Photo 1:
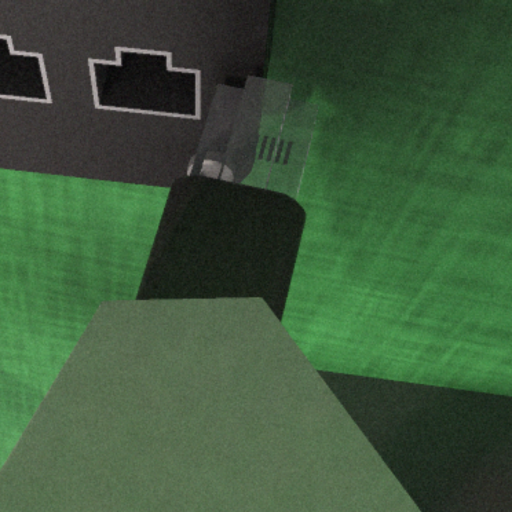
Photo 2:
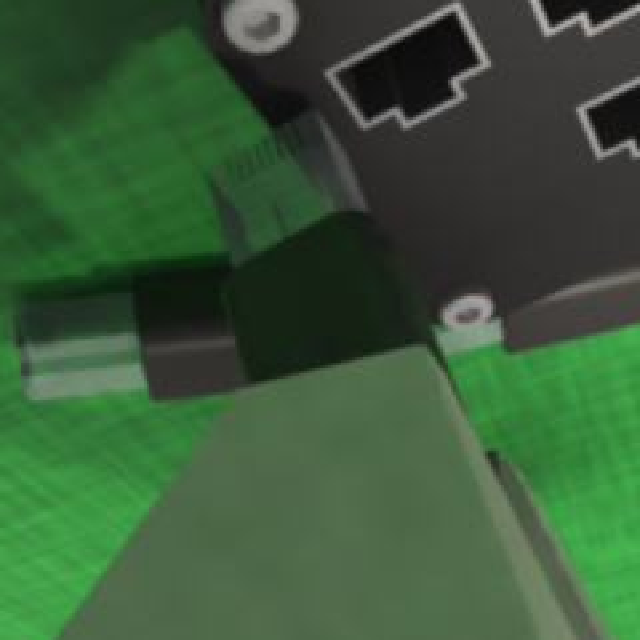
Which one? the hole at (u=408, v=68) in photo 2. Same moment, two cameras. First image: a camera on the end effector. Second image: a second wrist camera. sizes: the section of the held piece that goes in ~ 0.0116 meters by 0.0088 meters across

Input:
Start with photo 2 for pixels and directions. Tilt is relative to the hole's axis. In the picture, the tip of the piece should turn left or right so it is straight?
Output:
right
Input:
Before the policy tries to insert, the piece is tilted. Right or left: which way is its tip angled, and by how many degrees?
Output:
Left, 5 degrees
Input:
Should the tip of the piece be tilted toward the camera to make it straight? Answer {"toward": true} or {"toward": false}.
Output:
{"toward": true}
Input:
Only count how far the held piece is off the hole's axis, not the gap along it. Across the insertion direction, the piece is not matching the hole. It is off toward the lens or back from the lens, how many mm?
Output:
Back from the lens, 4.6 mm.
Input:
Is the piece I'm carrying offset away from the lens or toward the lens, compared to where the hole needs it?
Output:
It's offset away from the lens.
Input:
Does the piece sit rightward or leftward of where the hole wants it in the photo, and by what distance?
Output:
Leftward, 13.7 mm
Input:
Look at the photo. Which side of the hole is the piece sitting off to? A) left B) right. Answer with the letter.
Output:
A
